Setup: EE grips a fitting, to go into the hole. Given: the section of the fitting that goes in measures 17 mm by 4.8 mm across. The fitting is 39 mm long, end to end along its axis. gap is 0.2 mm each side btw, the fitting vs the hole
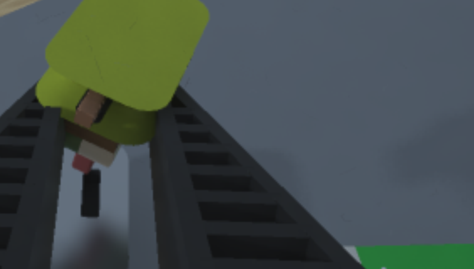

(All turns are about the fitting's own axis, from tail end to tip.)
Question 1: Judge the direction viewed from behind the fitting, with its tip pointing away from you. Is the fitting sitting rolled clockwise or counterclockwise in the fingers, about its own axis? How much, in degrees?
Clockwise, 20 deg

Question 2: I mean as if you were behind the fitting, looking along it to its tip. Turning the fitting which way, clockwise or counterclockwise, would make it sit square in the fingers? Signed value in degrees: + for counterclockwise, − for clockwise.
20
